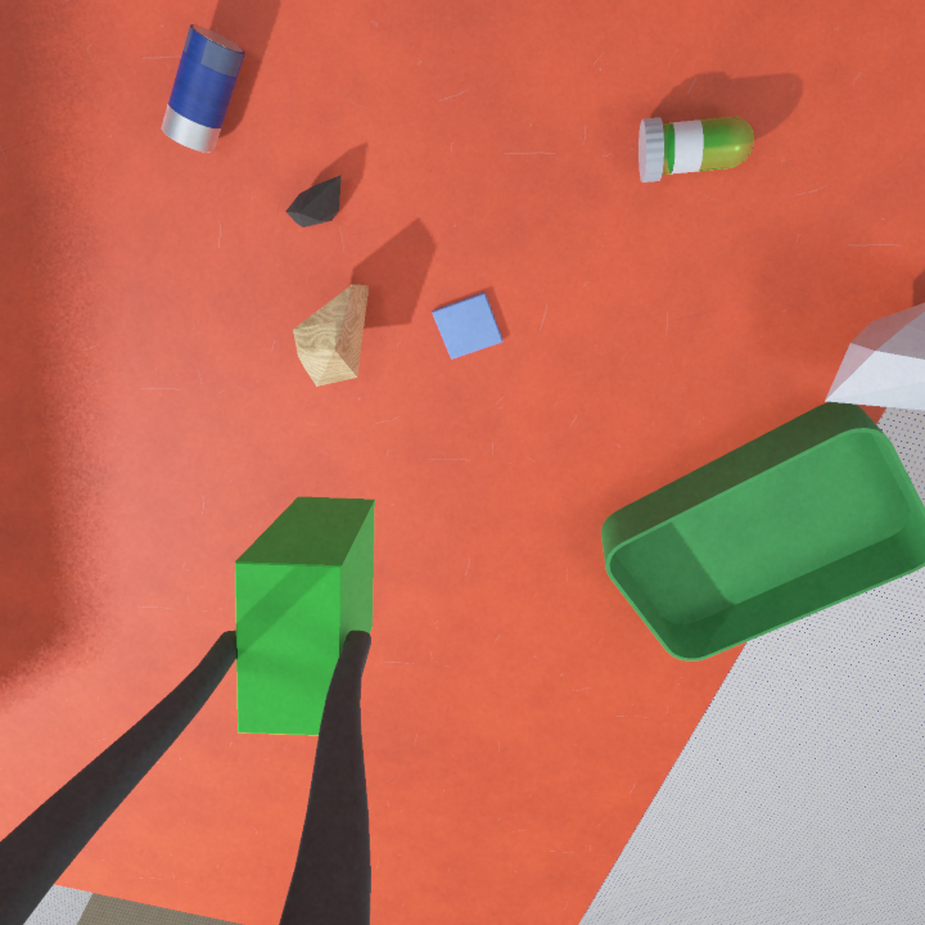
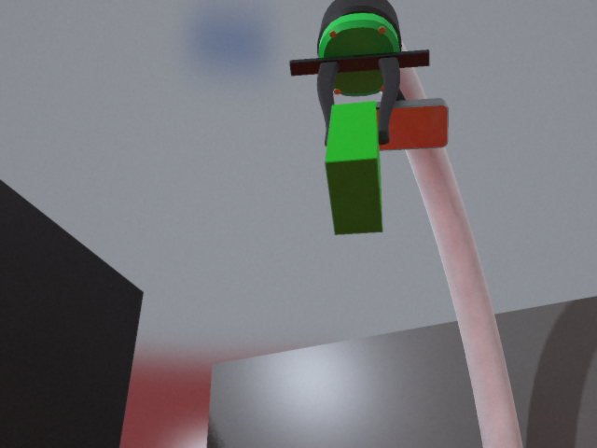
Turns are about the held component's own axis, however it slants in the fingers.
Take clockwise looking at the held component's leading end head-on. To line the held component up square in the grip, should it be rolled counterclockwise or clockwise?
clockwise
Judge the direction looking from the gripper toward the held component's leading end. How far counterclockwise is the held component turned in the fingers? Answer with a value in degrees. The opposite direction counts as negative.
-2
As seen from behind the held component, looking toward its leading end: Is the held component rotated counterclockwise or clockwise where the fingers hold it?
clockwise
